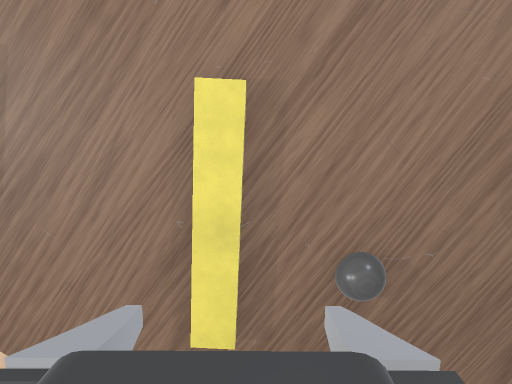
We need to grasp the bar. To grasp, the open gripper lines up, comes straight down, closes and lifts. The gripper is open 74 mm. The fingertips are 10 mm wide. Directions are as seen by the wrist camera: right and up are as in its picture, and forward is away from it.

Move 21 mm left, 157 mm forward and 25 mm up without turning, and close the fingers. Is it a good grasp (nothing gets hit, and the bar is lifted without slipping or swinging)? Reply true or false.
true
